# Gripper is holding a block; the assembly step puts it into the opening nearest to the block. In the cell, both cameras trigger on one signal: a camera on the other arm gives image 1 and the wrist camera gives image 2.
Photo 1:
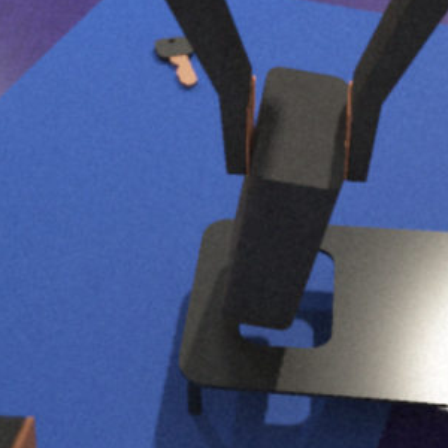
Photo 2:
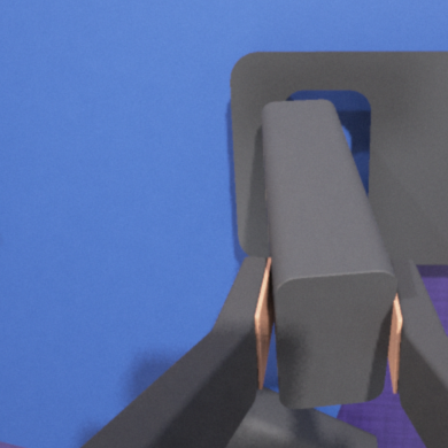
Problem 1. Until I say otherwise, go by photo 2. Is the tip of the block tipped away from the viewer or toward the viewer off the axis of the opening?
Toward
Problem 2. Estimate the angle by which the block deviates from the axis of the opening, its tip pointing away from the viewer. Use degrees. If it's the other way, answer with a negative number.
-12
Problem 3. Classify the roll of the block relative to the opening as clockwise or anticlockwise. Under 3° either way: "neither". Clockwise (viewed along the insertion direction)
neither
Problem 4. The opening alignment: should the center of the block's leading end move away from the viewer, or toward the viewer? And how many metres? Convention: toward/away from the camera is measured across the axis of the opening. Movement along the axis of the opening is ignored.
Away, 0.0016 m
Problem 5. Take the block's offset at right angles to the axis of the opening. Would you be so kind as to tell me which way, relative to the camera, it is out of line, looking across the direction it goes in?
Toward the camera
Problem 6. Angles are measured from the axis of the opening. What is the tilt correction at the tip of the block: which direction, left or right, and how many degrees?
Right, 10°
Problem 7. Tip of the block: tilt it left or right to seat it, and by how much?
Right by 10°
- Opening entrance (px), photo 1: (288, 293)
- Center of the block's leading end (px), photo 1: (262, 273)
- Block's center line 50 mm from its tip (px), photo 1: (286, 187)
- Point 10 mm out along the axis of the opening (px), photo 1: (289, 272)
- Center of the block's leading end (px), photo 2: (298, 156)
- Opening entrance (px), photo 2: (326, 157)
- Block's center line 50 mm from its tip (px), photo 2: (317, 253)
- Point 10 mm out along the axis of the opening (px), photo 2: (326, 166)
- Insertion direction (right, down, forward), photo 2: [0.05, -0.31, 0.95]
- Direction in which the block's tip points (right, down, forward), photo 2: [-0.11, -0.51, 0.85]
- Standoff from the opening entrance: 0.0065 m
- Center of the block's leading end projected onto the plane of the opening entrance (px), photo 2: (299, 150)
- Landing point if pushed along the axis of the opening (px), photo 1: (261, 286)
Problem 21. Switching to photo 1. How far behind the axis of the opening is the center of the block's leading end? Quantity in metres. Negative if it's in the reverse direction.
0.0031
